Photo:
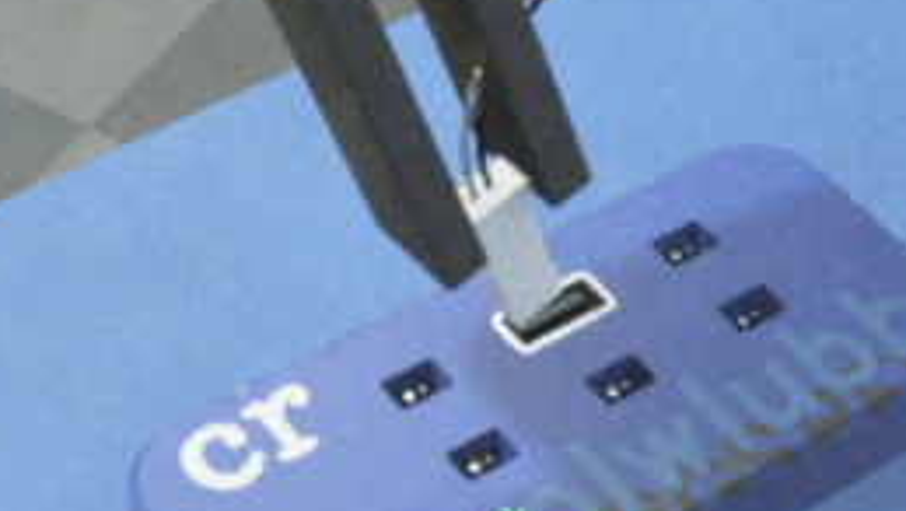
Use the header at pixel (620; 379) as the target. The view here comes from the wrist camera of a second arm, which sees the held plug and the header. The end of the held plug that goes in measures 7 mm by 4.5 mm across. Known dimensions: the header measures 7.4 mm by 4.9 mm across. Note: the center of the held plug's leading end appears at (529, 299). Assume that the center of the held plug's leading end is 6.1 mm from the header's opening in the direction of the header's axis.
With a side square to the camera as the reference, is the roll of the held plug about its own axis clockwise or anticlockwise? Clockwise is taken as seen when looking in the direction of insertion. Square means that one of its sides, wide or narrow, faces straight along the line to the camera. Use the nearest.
Anticlockwise
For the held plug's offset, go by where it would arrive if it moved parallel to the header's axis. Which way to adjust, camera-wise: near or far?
Near.
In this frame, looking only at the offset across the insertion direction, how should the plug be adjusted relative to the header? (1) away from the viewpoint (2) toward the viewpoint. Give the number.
2
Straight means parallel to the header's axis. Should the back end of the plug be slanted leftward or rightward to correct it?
It should be slanted rightward.
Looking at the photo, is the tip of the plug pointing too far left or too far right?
It's pointing too far right.
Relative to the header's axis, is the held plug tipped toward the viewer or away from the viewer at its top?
Toward
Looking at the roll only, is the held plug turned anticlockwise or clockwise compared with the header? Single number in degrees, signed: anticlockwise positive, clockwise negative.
-1
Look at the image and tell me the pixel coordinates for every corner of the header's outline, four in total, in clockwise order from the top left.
(582, 379), (632, 352), (659, 379), (609, 407)
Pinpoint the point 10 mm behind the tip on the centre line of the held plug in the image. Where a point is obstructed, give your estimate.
(503, 242)
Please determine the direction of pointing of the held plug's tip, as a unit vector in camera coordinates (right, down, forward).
[0.28, 0.46, 0.84]
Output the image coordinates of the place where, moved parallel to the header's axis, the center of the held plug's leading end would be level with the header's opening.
(524, 337)
